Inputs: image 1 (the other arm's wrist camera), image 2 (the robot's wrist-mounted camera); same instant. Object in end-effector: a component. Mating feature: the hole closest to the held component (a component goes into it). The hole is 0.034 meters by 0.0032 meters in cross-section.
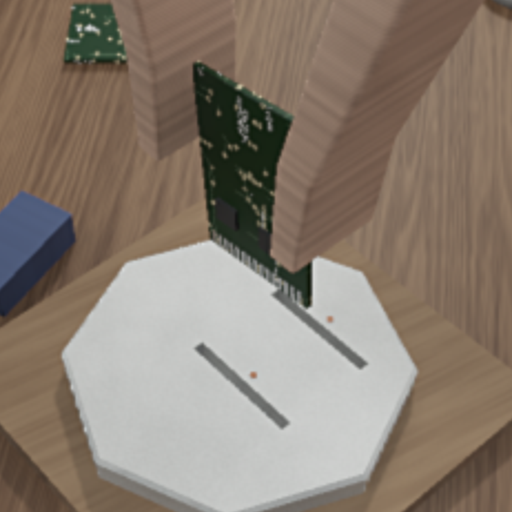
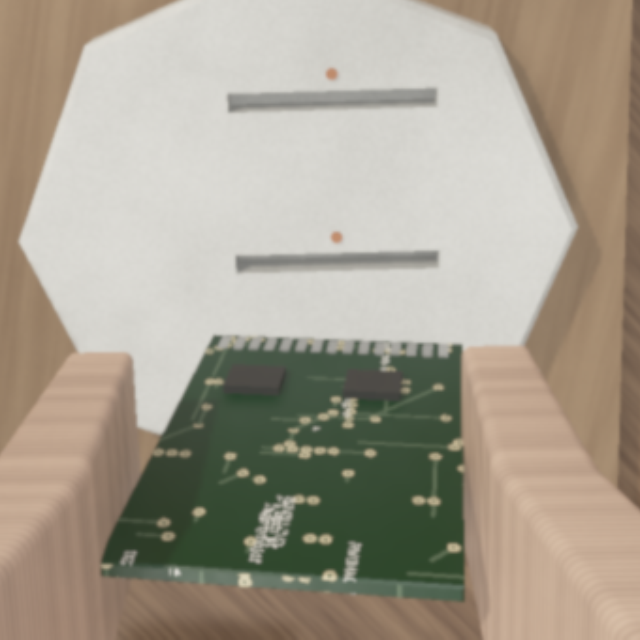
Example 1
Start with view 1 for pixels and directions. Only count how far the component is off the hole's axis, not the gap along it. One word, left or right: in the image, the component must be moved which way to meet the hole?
left
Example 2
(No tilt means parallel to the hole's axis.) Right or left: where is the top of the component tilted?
left
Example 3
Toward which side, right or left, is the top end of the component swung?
left
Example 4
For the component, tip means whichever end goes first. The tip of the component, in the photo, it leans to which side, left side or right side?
right
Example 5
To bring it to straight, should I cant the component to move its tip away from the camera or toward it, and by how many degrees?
Tip away from the camera, 5°
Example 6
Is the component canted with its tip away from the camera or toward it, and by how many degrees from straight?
Tip toward the camera, 5°
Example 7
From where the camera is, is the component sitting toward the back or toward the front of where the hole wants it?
back
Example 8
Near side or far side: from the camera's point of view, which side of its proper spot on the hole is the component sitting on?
Far side
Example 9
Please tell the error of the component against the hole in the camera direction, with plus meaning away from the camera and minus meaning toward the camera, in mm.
+3.4 mm
